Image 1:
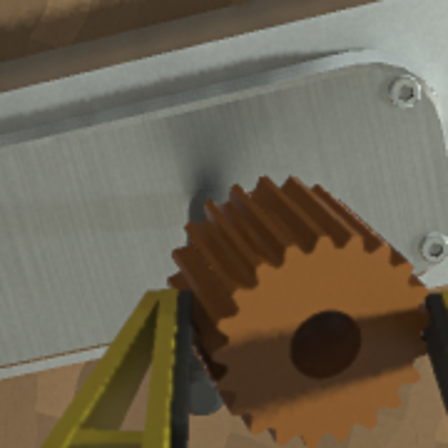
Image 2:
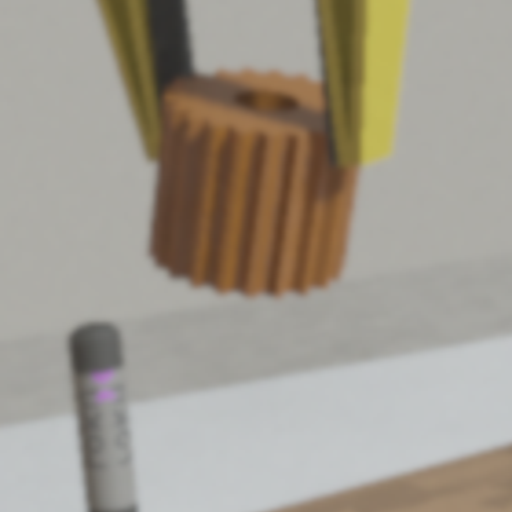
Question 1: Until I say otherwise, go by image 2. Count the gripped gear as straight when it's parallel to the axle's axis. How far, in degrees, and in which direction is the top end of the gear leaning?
11° to the right
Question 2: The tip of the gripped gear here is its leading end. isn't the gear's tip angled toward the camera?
no
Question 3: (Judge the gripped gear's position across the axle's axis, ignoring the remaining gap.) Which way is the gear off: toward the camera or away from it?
Away from the camera, 7 mm.
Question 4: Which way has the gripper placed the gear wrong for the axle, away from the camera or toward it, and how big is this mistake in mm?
Away from the camera, 7 mm.
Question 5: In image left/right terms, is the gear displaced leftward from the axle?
No
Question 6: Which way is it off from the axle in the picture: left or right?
Right
